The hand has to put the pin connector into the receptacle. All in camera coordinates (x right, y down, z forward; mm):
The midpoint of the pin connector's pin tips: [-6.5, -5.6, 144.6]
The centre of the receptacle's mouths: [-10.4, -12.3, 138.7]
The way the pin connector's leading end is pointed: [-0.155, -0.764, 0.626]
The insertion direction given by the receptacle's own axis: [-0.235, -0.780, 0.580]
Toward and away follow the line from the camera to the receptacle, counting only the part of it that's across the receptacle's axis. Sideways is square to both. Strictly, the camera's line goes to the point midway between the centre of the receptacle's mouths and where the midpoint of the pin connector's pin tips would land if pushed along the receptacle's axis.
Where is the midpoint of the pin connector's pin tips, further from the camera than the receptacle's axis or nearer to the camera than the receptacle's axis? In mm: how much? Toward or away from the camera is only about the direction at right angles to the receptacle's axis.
further, 9.1 mm

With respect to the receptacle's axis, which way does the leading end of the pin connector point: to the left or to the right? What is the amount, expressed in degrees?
right, 4 deg

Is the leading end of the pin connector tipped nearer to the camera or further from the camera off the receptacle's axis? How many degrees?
further, 3 deg

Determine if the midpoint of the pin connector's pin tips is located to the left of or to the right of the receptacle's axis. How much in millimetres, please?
right, 2.3 mm
